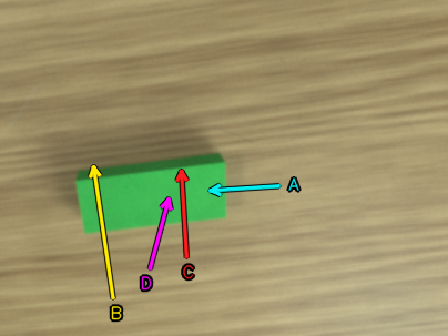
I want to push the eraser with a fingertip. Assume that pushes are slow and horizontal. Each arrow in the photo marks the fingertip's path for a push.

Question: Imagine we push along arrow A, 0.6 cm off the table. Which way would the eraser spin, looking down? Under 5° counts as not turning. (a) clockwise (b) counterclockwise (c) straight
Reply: c
